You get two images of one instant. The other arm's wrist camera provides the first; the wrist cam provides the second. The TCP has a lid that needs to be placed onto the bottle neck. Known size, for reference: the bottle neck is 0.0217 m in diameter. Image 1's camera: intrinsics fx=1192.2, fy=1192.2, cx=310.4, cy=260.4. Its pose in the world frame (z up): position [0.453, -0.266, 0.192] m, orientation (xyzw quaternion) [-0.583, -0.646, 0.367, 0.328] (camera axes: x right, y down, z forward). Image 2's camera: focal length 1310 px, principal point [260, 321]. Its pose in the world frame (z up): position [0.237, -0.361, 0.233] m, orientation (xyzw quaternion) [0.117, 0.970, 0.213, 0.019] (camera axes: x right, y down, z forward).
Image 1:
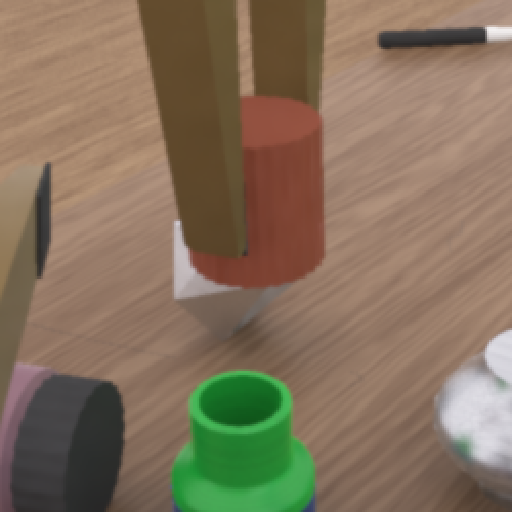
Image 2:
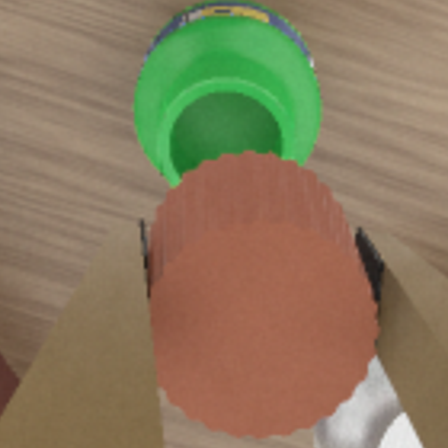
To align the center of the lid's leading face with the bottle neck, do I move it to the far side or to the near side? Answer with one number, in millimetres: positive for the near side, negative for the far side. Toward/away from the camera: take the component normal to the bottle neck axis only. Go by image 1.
2

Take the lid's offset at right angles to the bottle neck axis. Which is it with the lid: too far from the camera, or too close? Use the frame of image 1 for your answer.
Too far from the camera, 2 mm.

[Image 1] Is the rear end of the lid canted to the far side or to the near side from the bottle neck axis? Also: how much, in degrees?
Far side, 3.0 degrees

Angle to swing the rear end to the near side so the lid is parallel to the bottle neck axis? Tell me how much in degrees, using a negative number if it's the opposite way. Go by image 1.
3.0
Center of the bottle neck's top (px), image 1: [240, 400]
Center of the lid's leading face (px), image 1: [257, 255]
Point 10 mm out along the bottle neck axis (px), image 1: [238, 361]
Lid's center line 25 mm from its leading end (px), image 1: [251, 137]
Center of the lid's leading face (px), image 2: [249, 249]
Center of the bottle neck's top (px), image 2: [226, 147]
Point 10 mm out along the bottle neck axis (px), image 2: [225, 167]
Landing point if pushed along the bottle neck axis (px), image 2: [248, 168]
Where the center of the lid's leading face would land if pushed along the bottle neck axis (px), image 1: [261, 393]

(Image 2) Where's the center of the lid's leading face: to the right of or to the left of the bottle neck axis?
Right
